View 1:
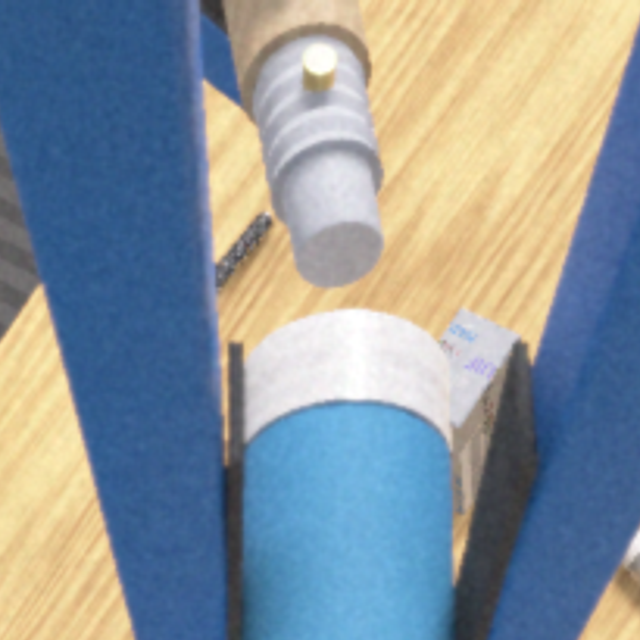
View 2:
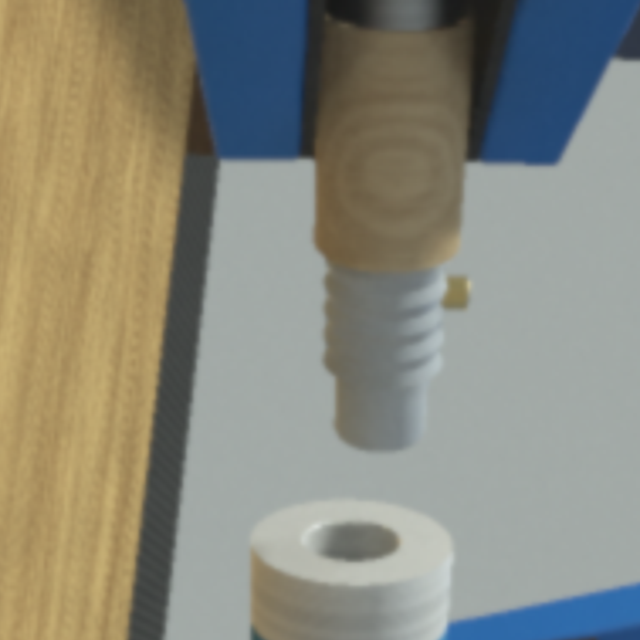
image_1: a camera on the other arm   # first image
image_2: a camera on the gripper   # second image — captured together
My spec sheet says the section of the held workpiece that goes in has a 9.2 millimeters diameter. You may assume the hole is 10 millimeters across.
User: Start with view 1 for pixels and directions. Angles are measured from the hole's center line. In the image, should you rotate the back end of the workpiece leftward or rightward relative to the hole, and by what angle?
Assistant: Rightward, 9°

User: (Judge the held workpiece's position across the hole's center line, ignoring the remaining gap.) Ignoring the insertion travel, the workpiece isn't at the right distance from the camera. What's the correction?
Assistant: Move it farther from the camera.
